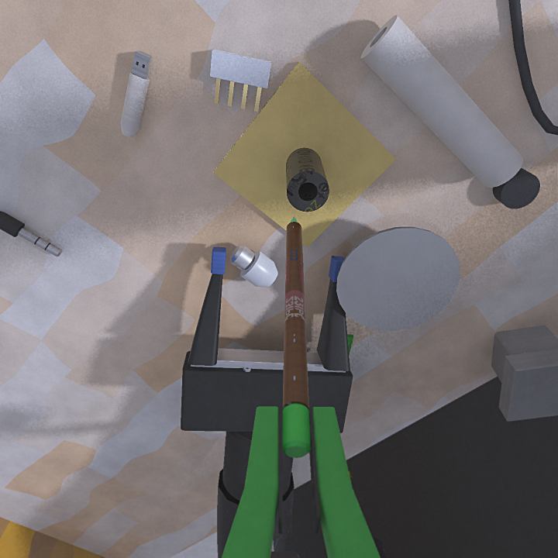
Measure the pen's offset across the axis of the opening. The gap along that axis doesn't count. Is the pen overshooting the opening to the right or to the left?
left
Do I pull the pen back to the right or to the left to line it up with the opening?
right
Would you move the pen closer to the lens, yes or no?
Yes
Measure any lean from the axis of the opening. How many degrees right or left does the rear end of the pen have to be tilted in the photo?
2° right.
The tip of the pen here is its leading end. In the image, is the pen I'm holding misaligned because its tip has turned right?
Yes
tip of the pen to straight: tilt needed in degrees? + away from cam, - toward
+5°
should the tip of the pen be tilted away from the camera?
yes
